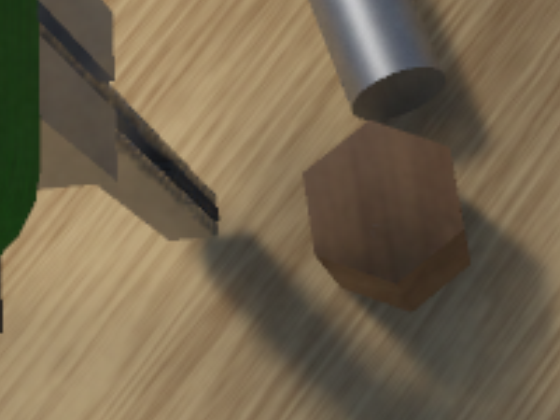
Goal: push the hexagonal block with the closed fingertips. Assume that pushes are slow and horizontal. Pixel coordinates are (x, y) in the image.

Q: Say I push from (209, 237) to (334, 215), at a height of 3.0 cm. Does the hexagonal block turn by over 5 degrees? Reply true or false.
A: false

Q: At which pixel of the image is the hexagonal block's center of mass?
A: (391, 221)

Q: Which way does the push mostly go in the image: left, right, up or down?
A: right
